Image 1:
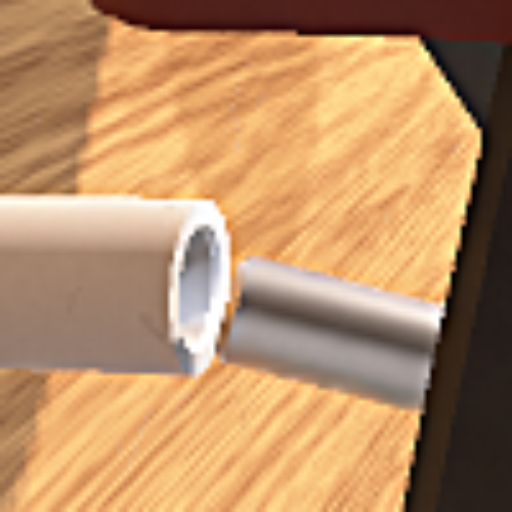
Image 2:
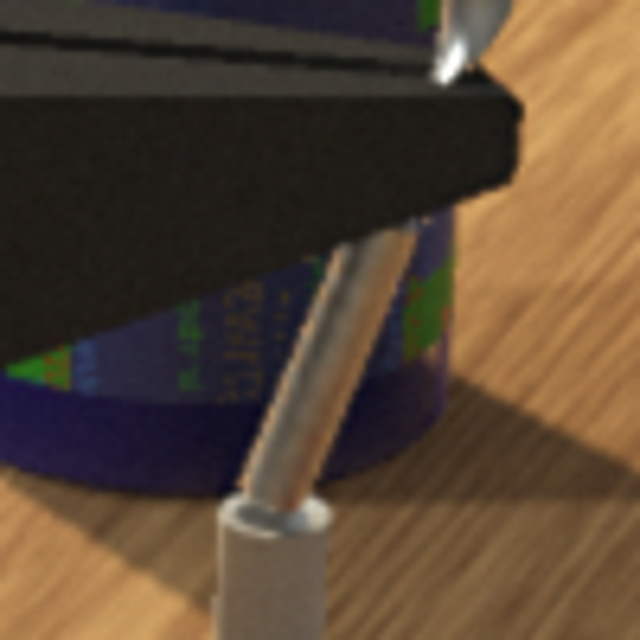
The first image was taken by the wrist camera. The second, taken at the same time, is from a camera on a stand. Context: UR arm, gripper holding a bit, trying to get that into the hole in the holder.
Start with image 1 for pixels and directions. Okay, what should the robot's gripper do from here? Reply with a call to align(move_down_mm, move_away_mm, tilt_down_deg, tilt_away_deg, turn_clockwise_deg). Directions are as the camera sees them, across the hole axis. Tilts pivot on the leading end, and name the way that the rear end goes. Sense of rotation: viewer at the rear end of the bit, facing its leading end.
align(-1.0, 2.2, -11, -17, 0)
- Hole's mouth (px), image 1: x=200, y=288
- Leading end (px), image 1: x=226, y=307
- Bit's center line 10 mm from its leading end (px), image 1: x=399, y=351
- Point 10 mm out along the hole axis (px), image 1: x=370, y=296
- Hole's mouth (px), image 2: x=274, y=513
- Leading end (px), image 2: x=269, y=501
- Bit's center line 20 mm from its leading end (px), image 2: x=350, y=308
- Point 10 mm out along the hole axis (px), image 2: x=278, y=415
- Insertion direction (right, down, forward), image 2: [-0.09, 0.92, 0.37]
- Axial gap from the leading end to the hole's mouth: 2.3 mm
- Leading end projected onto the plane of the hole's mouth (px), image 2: x=268, y=524
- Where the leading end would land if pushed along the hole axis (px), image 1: x=186, y=305
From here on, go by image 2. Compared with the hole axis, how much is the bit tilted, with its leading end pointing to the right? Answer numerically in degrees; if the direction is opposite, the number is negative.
-19.3
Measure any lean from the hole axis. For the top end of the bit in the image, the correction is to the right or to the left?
left
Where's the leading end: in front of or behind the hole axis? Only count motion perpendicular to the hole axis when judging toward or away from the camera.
In front
